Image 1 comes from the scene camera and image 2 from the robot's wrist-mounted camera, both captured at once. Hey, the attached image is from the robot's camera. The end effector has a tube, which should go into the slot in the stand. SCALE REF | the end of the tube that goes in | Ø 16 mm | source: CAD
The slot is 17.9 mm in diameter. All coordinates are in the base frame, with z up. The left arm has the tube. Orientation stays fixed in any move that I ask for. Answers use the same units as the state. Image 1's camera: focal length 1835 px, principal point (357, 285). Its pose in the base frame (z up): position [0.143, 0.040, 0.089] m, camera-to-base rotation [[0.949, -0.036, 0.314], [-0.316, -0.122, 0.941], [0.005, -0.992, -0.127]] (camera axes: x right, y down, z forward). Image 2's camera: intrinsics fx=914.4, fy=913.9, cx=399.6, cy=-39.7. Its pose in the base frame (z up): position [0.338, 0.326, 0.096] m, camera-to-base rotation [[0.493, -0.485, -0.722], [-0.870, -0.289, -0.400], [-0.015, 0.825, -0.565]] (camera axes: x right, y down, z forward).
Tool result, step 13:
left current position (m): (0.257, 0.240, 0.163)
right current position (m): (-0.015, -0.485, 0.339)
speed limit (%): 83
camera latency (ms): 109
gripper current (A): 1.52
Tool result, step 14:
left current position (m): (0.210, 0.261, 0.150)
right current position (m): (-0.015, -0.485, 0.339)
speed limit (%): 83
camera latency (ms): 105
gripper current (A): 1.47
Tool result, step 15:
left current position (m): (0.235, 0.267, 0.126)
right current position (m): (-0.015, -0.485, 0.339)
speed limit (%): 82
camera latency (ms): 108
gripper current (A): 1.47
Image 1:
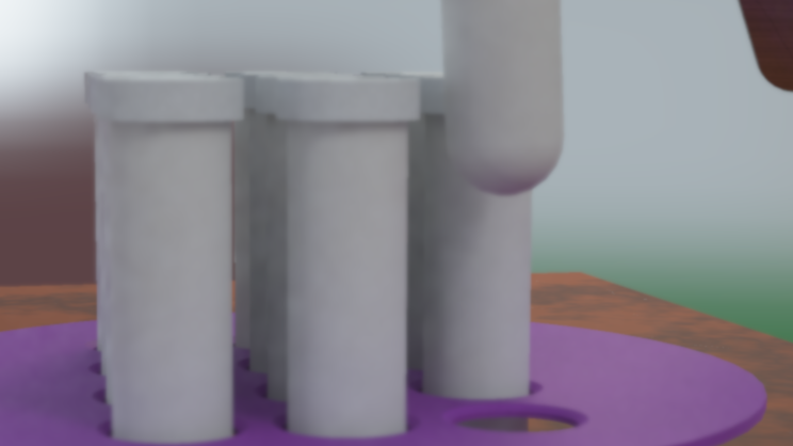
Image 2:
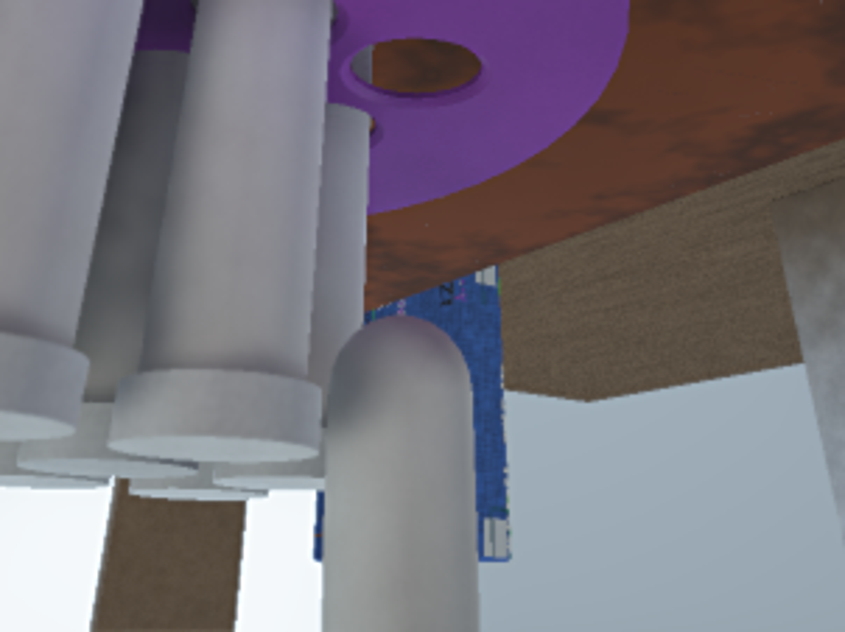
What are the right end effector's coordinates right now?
(-0.015, -0.485, 0.339)
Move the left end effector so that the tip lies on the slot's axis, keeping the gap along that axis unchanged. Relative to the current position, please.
(0.001, -0.001, 0.000)
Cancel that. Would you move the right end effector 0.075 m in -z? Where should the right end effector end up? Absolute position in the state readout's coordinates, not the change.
(-0.015, -0.485, 0.264)
